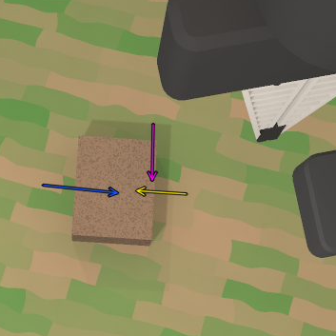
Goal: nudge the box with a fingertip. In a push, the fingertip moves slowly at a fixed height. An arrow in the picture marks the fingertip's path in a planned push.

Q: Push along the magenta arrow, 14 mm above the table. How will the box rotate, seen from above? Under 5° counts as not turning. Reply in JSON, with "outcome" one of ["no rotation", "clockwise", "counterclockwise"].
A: {"outcome": "clockwise"}
